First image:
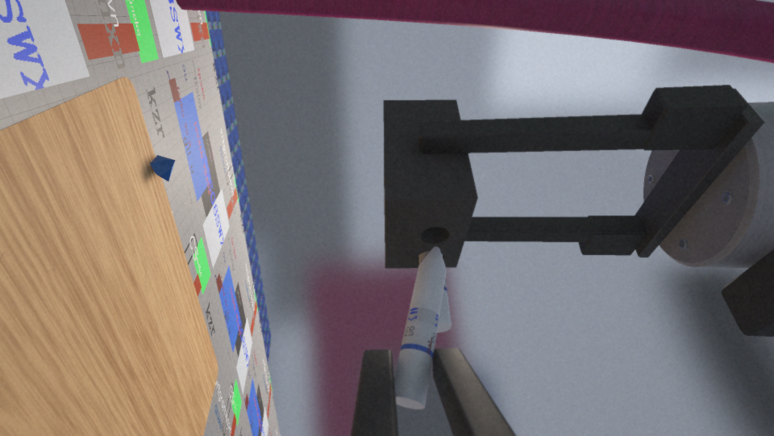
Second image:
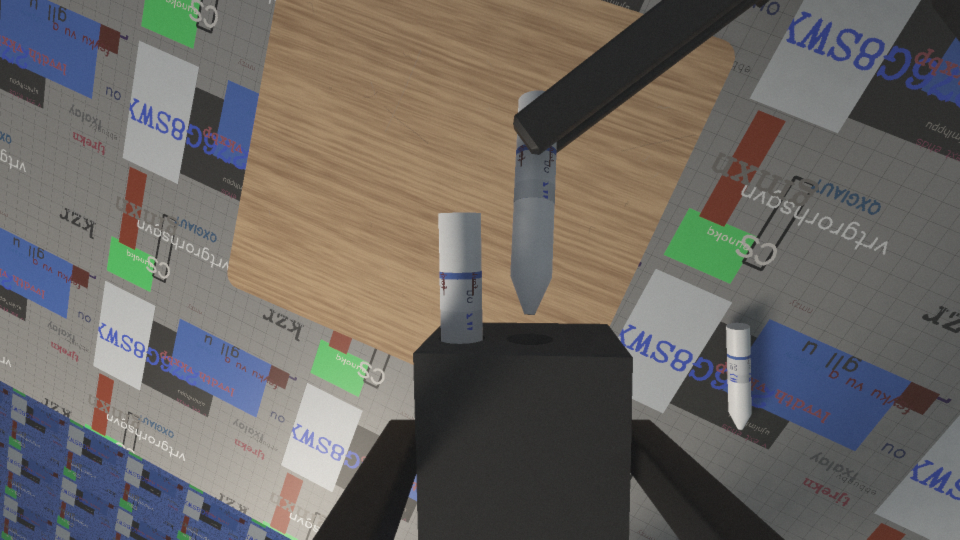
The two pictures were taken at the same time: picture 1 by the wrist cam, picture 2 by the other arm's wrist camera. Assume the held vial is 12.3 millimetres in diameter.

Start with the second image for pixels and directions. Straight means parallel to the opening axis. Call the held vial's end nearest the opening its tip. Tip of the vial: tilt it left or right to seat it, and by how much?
Right by 2°
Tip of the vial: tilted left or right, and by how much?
Left by 2°
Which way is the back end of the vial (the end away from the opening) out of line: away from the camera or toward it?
Away from the camera
